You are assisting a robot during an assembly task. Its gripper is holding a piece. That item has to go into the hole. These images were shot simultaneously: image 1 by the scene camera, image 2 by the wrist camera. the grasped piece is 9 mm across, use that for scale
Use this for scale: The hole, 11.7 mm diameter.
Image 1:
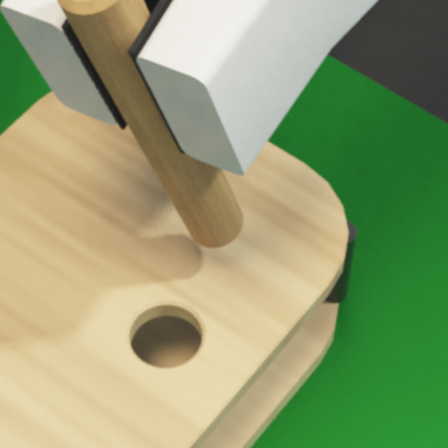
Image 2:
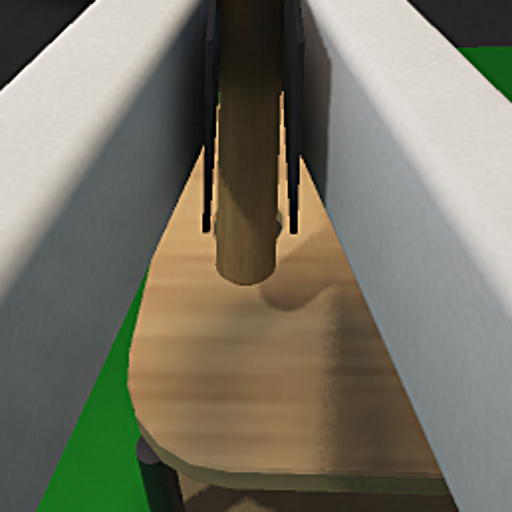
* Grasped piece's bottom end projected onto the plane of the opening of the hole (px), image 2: (251, 310)
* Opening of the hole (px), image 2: (248, 222)
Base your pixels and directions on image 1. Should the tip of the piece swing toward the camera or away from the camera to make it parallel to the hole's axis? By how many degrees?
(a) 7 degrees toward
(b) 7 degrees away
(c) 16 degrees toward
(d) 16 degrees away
a
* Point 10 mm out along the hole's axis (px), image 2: (242, 178)
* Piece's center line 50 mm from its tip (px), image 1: (121, 40)
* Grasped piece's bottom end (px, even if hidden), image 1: (217, 225)
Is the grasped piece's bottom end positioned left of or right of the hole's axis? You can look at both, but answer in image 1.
Right
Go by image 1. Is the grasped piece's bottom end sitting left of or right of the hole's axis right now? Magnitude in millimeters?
Right, 9.1 mm
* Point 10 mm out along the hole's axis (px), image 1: (162, 301)
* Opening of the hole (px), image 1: (165, 334)
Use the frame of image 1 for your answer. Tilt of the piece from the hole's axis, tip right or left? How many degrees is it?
Right, 13 degrees
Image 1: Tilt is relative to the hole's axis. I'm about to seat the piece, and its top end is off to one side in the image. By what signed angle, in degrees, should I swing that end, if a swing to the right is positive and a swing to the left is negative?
13°
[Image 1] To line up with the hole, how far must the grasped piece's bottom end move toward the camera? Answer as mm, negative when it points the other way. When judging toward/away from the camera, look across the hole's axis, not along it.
14.5
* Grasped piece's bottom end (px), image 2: (245, 270)
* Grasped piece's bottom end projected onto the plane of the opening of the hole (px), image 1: (217, 255)
